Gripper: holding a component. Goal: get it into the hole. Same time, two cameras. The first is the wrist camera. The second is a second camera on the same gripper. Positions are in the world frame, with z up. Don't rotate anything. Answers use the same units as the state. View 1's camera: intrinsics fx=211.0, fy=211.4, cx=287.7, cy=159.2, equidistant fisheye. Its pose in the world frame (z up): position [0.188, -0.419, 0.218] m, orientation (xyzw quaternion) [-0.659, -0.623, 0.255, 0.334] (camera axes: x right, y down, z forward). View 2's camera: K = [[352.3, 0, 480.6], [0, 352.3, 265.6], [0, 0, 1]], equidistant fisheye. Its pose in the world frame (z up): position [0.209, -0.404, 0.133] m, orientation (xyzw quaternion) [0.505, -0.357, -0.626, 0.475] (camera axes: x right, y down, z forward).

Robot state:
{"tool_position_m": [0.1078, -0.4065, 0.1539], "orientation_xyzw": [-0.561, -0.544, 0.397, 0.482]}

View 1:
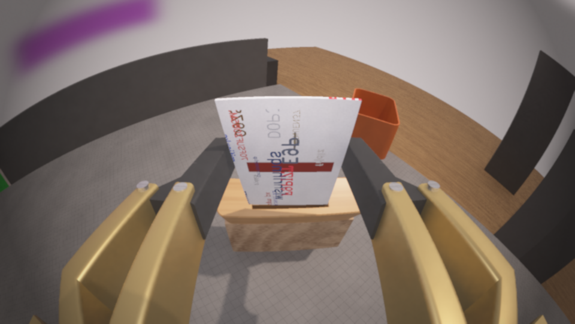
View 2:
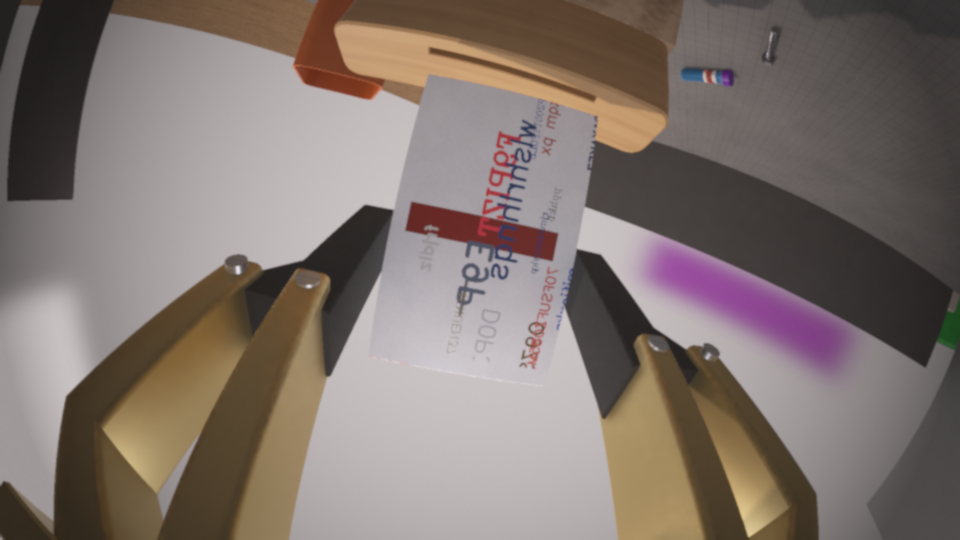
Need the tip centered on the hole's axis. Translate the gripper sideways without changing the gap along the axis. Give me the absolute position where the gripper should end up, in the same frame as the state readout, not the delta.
[0.1076, -0.4034, 0.1540]

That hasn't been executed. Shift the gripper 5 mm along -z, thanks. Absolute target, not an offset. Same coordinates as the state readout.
[0.1078, -0.4065, 0.1489]

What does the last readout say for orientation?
[-0.561, -0.544, 0.397, 0.482]
